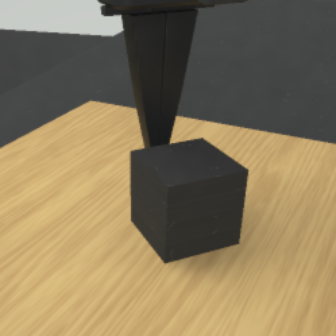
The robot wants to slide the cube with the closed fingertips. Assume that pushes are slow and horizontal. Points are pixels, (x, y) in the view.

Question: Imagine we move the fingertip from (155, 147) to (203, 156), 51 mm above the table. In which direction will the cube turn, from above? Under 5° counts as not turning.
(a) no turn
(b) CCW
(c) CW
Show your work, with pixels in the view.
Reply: In the view, it goes mostly right.
The center of mass is at (184, 197). Projected to the push's height, it's at (186, 173).
The push's line passes above the center of mass.
Pushing right, above the center of mass, turns it clockwise.
Answer: c
